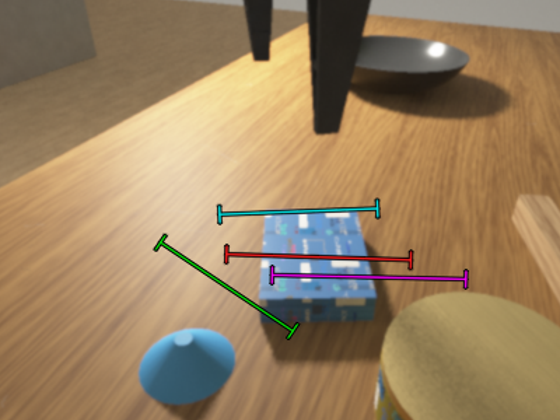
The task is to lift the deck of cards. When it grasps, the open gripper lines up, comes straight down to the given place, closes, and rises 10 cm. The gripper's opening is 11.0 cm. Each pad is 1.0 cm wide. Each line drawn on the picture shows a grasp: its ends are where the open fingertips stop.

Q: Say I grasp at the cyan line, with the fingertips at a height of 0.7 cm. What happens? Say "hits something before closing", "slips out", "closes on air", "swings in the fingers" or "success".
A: closes on air
